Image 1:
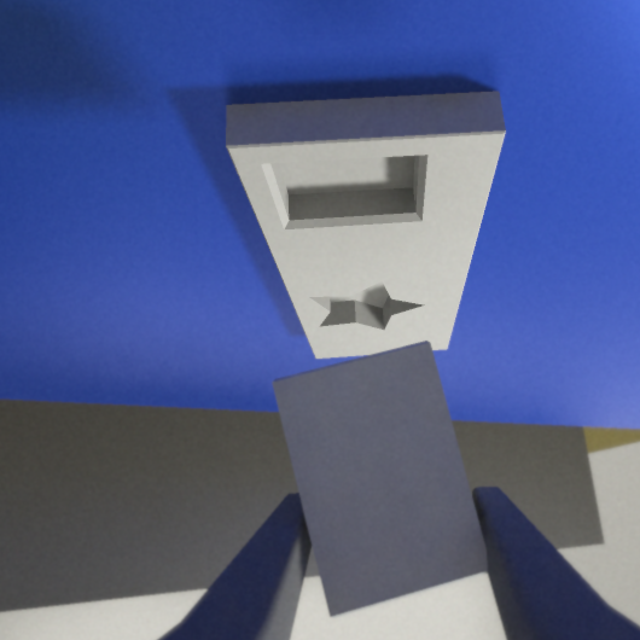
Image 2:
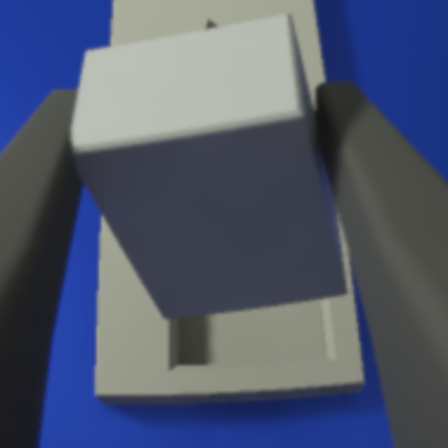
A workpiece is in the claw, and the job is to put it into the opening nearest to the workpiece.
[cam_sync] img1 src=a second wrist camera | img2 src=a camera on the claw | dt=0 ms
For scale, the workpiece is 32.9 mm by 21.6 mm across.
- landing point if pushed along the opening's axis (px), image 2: [256, 331]
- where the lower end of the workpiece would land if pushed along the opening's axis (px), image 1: [342, 184]
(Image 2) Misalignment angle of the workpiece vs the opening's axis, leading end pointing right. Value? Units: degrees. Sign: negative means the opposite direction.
10.4
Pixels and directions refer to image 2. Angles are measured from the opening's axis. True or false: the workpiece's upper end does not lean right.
true
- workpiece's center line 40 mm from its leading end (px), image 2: [197, 117]
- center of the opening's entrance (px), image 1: [349, 195]
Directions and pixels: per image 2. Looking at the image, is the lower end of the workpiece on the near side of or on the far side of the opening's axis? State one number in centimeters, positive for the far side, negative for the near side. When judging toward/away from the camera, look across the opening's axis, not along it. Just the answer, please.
-0.4
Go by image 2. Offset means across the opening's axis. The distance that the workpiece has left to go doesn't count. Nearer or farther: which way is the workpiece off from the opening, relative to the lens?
Nearer
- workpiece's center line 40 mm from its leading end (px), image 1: [399, 542]
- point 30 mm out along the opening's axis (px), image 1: [356, 302]
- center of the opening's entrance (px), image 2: [249, 314]
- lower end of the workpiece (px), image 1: [353, 364]
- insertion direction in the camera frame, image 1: [-0.08, -0.95, 0.30]
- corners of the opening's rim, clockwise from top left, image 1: [270, 168], [420, 160], [416, 218], [289, 225]
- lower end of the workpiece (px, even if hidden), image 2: [253, 261]
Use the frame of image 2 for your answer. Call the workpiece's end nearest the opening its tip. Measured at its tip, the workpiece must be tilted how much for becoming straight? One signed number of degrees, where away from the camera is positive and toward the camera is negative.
+12.6°
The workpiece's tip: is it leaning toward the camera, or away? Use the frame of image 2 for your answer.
toward
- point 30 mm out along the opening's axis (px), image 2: [246, 271]
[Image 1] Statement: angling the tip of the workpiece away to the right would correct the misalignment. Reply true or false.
true
